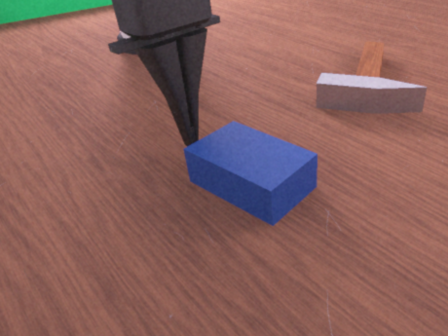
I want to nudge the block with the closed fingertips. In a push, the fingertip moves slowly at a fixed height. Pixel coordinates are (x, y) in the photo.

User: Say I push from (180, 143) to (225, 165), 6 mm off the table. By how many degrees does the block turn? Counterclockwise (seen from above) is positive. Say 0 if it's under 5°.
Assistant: 0
